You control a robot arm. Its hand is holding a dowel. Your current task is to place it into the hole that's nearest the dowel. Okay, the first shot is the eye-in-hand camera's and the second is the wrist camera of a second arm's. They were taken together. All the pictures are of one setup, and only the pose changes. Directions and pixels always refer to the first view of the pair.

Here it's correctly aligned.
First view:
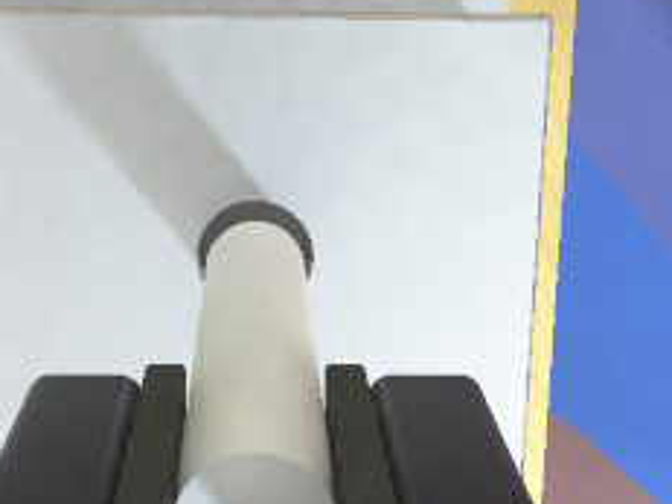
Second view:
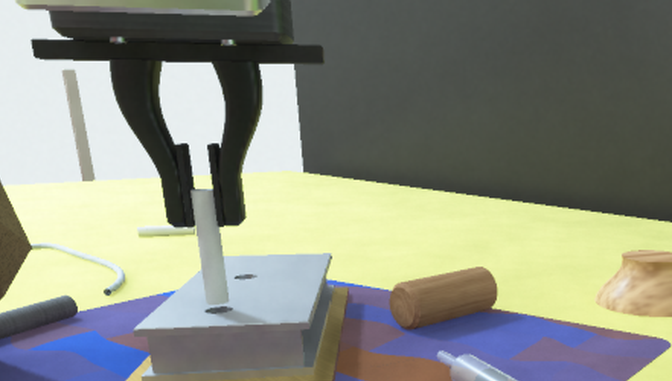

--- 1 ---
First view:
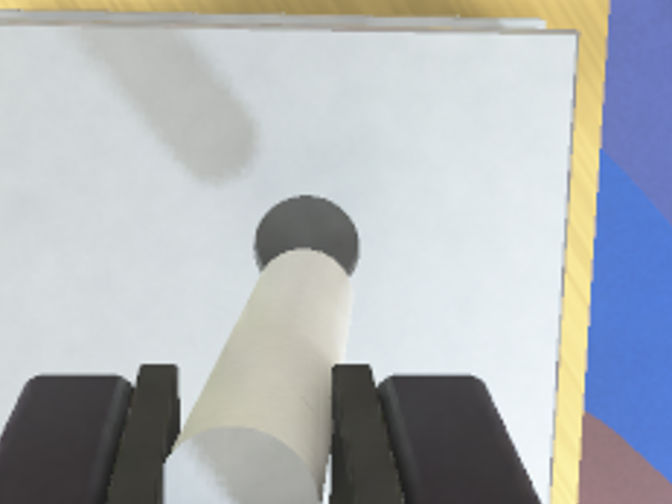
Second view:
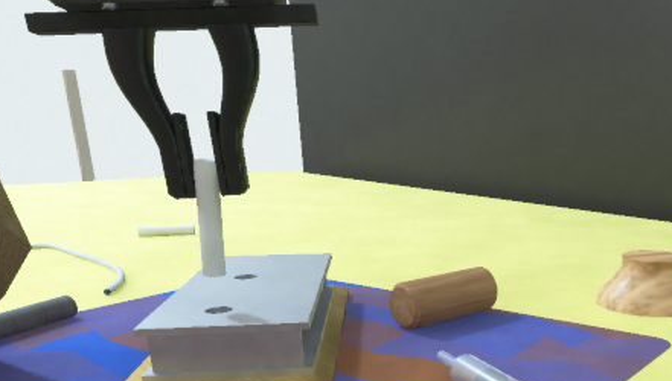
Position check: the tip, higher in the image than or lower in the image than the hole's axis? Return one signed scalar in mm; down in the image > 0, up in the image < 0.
0.8
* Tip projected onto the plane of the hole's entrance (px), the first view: (307, 255)
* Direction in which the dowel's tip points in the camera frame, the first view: [0.12, -0.13, 0.98]
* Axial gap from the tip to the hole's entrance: 14.0 mm

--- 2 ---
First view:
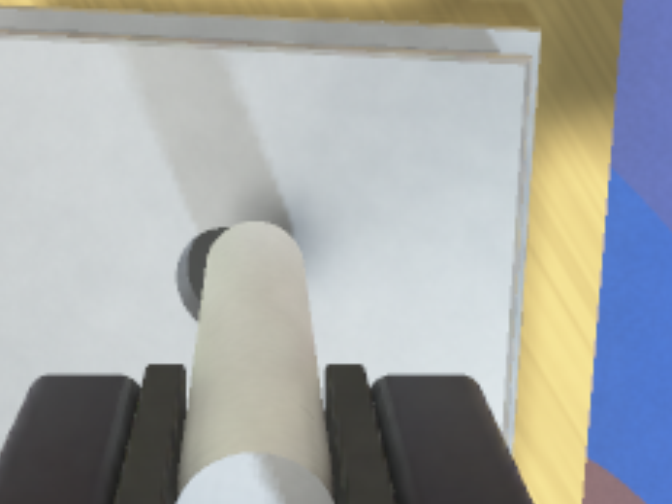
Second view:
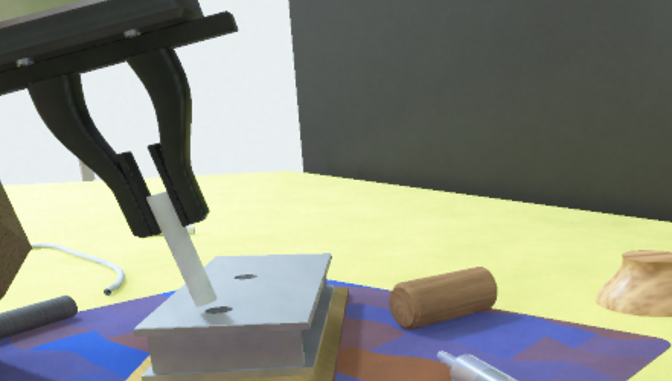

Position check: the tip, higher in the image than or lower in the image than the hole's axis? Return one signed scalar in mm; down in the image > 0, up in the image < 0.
-2.9
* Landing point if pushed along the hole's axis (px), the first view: (267, 254)
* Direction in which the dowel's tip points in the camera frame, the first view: [0.00, -0.22, 0.98]
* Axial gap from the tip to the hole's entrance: 4.0 mm

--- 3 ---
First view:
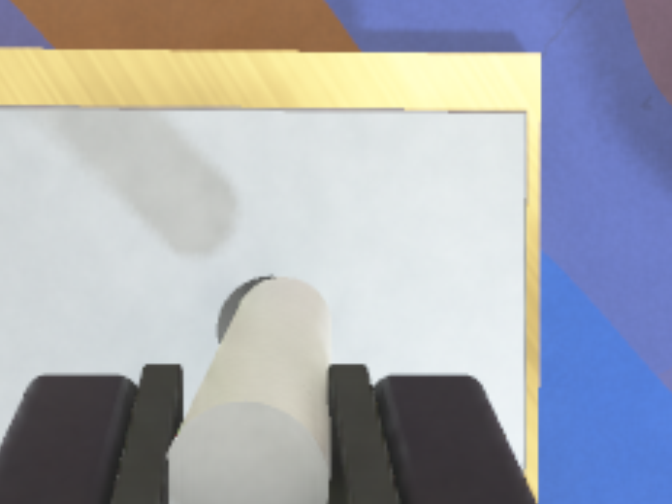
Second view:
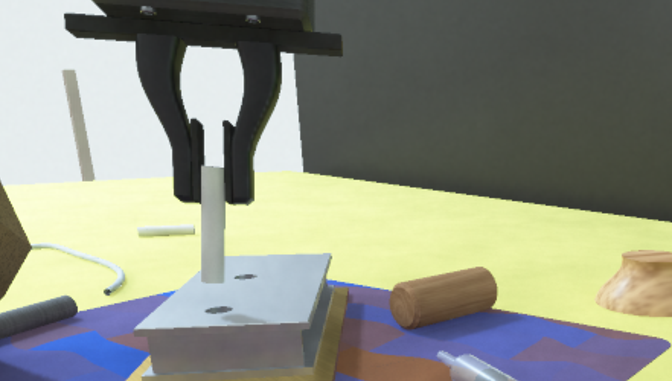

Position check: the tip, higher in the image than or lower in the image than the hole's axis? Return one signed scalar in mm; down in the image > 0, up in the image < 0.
-2.0
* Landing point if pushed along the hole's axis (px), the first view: (274, 309)
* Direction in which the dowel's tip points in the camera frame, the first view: [0.07, -0.05, 1.00]
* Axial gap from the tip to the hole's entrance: 11.8 mm

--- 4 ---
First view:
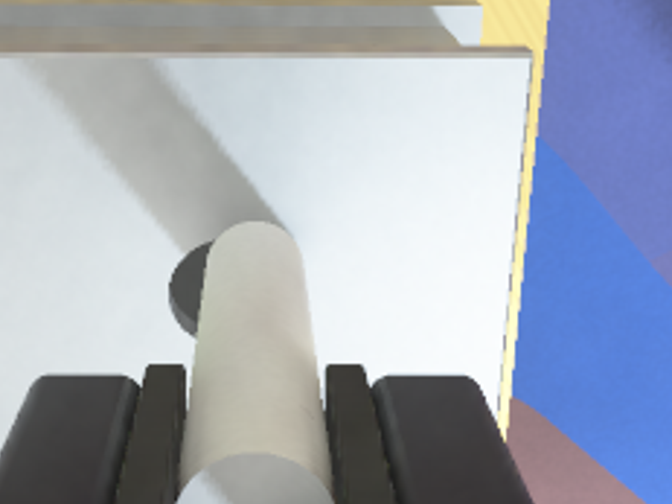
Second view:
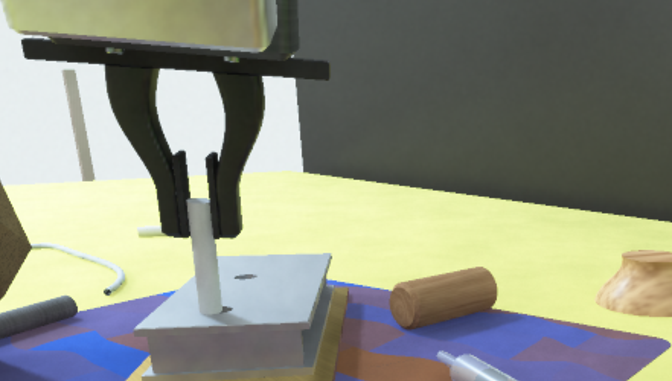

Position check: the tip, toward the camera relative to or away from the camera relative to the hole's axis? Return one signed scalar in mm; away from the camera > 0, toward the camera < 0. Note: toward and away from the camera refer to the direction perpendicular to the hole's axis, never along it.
-2.4
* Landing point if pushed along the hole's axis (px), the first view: (254, 265)
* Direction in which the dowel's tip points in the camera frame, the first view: [0.00, -0.22, 0.98]
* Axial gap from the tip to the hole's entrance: 0.7 mm
